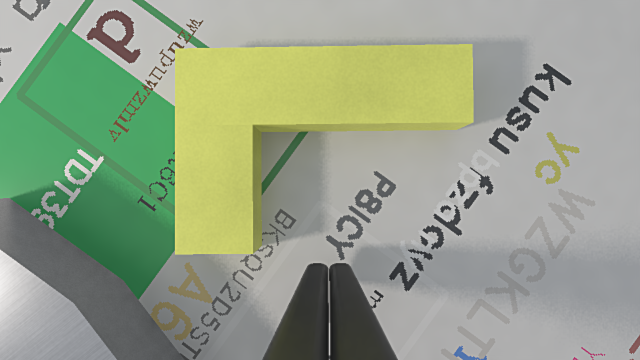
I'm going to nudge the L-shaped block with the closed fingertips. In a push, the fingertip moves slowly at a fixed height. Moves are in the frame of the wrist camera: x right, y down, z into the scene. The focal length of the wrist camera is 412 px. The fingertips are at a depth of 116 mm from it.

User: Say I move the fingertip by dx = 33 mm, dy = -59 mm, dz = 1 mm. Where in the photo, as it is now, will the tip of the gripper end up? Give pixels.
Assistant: (445, 66)

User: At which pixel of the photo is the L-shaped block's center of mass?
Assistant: (292, 121)

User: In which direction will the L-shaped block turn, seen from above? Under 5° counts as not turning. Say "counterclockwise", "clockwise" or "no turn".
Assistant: counterclockwise
